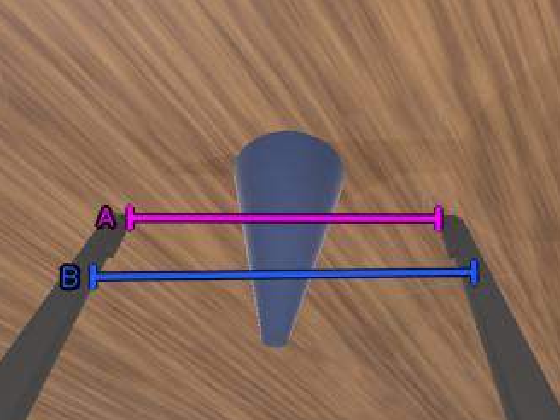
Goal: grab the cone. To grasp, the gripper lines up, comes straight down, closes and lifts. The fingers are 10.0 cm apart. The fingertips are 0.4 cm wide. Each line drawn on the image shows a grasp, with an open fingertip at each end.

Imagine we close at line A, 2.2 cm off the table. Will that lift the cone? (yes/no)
yes
